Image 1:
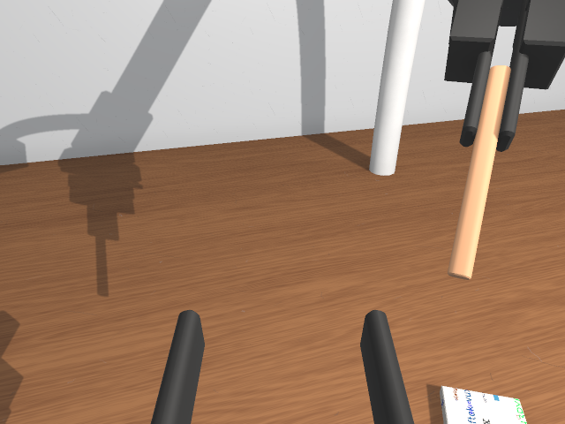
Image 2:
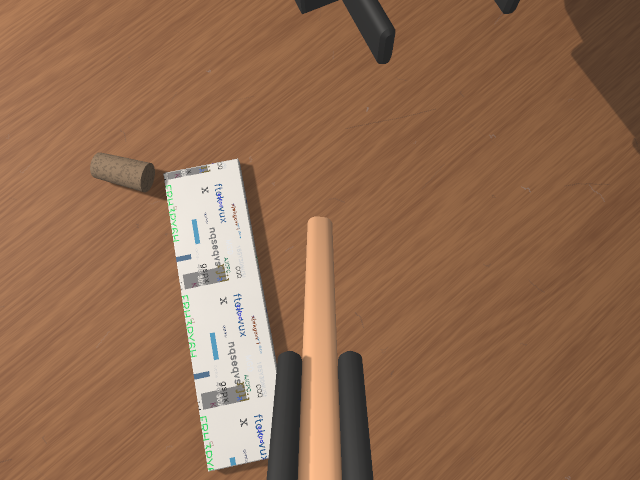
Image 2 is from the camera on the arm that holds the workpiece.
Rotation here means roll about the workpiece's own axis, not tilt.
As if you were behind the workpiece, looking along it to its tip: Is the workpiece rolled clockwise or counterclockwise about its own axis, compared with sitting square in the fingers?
clockwise
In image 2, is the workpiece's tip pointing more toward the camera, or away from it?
away
